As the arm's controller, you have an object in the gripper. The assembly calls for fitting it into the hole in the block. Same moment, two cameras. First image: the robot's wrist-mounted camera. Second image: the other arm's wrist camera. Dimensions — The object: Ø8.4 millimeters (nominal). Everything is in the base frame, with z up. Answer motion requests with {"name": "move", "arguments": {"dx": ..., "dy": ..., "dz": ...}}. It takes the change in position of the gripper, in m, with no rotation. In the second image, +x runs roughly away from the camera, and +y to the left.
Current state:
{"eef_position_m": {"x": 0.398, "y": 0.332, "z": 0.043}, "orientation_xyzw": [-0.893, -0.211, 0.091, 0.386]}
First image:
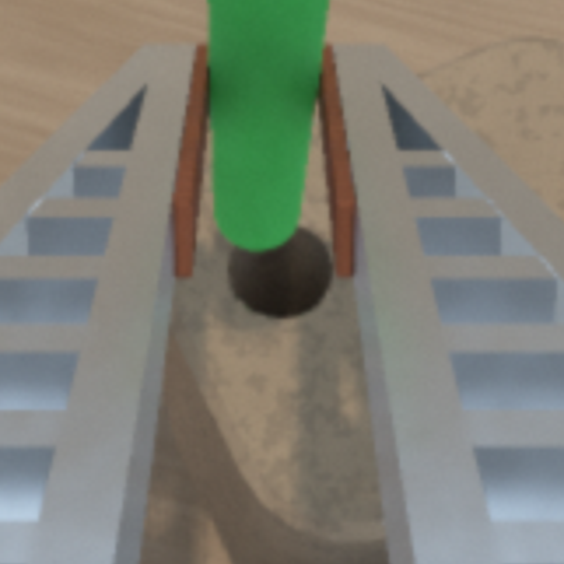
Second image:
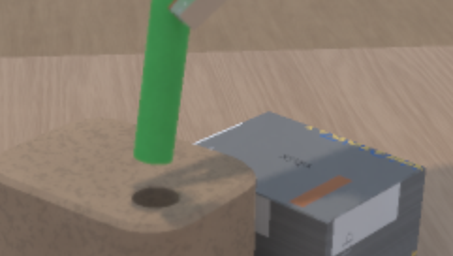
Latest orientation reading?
[-0.893, -0.211, 0.091, 0.386]

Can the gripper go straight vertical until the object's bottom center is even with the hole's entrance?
{"name": "move", "arguments": {"dx": 0.000, "dy": 0.000, "dz": -0.010}}
